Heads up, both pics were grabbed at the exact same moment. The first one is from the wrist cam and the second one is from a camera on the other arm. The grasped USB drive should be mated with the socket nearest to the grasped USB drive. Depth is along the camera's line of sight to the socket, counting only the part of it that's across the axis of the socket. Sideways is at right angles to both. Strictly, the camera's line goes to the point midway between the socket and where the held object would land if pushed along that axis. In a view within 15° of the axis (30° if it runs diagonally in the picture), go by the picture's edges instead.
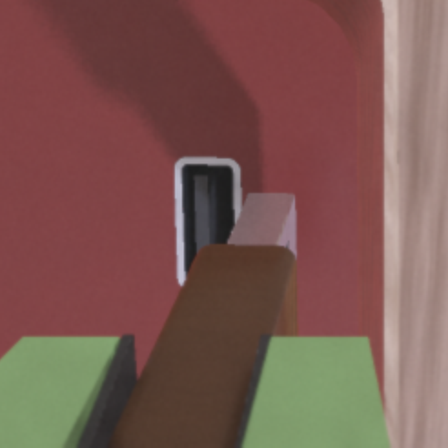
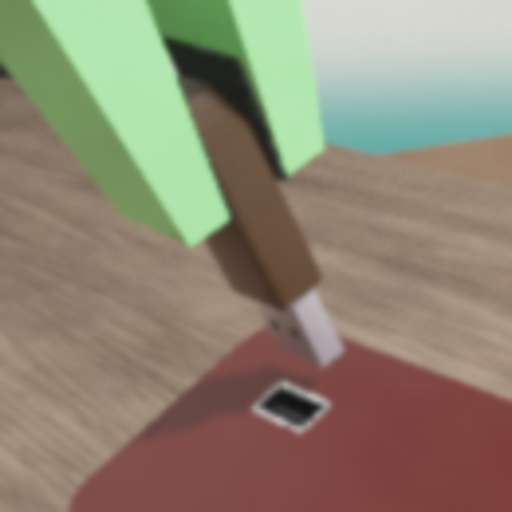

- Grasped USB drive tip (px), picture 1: x=273, y=250
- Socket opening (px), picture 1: x=208, y=225
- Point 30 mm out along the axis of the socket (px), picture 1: x=105, y=399
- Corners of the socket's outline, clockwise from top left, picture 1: x=181, y=163, x=233, y=164, x=236, y=285, x=184, y=283
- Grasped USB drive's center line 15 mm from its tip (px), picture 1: x=242, y=340
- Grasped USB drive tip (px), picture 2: x=311, y=349
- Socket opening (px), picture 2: x=291, y=406
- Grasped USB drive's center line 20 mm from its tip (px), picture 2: x=253, y=239
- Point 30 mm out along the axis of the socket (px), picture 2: x=190, y=245
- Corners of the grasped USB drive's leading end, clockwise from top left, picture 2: x=278, y=348, x=299, y=330, x=345, y=350, x=323, y=369
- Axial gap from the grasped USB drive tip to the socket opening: 0.50 cm
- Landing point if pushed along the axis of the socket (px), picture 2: x=326, y=374
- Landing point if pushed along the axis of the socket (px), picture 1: x=283, y=227

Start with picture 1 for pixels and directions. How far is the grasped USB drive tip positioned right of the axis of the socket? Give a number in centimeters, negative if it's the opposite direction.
0.67

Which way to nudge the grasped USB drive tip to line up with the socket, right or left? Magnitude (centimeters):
Left, 0.67 cm

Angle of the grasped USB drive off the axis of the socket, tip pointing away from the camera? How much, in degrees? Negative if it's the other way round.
-1

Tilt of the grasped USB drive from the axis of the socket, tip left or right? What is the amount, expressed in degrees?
Left, 3°

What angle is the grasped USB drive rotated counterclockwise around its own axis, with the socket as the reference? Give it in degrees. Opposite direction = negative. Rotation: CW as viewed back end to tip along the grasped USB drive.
0

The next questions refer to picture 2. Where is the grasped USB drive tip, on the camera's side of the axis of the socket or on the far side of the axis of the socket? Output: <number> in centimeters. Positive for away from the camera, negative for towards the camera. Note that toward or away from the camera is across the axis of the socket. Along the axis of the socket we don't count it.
0.26

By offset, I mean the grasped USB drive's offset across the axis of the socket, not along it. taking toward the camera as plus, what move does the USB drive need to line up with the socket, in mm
+2.6 mm
